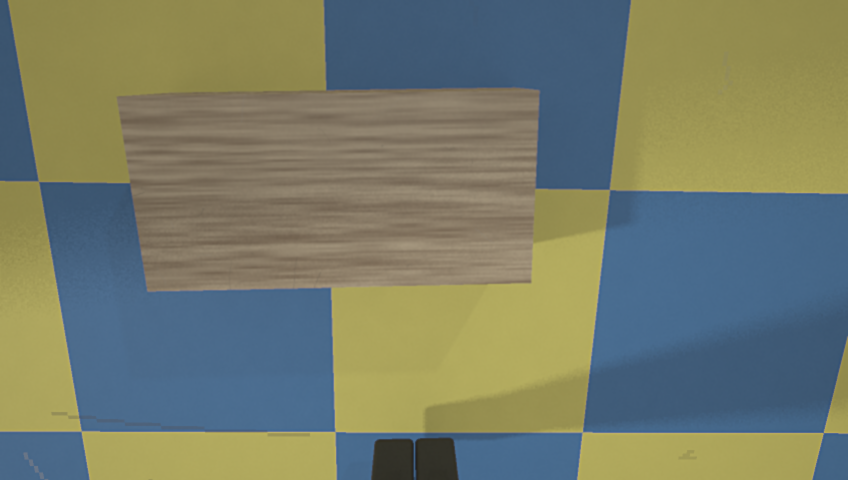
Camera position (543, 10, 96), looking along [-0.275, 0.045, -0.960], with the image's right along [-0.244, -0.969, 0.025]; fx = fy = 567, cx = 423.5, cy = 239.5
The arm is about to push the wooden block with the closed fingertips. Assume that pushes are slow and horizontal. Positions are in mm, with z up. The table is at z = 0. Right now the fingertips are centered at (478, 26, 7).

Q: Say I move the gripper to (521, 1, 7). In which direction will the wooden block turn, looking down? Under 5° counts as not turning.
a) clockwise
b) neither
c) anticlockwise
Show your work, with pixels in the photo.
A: The push goes from (414, 455) to (502, 197).
In the photo, it goes mostly up.
The center of mass is at (342, 183).
The push's line passes right of the center of mass.
Pushing up, right of the center of mass, turns it counterclockwise.
Answer: c
